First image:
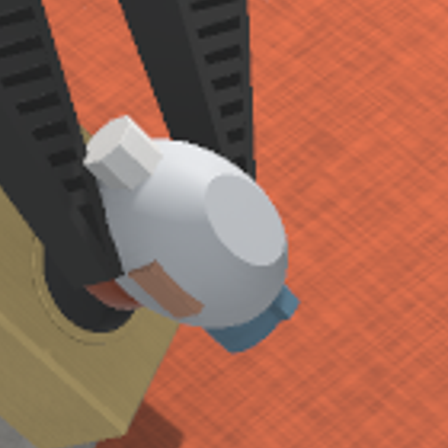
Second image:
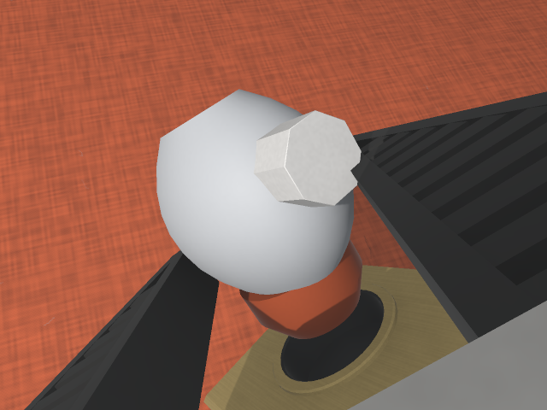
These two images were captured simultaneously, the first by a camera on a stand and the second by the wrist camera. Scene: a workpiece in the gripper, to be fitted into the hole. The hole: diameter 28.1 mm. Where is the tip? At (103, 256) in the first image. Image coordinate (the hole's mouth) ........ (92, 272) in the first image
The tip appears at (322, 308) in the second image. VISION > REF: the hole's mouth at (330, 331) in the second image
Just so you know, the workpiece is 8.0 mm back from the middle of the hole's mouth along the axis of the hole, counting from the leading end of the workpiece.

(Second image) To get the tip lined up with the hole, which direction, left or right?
left
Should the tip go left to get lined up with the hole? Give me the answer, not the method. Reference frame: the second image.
yes
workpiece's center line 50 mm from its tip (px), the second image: (201, 119)
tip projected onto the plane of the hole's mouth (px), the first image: (80, 262)
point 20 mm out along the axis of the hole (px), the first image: (149, 257)
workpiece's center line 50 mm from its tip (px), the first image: (241, 221)
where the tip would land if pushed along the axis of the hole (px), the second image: (341, 333)
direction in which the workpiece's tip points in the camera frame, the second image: [0.51, 0.82, 0.26]
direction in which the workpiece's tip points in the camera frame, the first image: [-0.77, 0.08, 0.63]
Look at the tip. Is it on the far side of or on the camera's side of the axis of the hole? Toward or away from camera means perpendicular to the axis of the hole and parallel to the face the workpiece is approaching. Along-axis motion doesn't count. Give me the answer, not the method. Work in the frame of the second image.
camera's side
